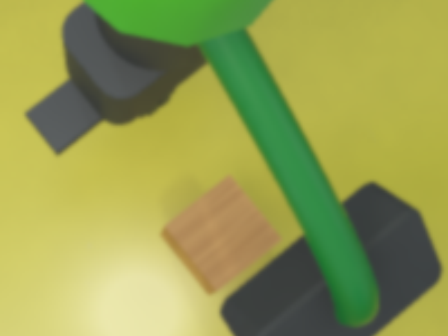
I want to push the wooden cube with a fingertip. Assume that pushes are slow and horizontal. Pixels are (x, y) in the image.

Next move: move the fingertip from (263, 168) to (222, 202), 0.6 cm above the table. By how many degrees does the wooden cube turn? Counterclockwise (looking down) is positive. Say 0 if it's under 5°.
10
